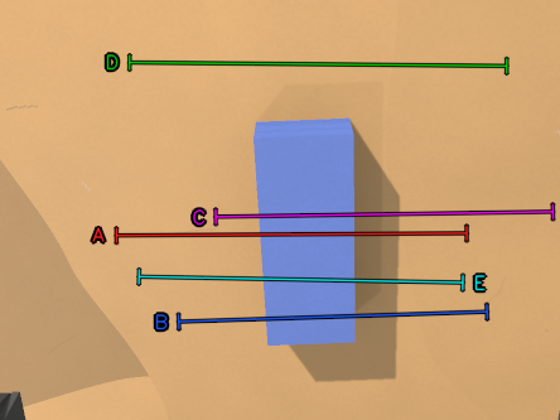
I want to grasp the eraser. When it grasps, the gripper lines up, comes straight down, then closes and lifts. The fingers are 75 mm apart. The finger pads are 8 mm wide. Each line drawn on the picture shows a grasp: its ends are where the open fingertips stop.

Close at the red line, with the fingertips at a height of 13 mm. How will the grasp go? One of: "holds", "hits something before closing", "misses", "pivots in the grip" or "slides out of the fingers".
misses
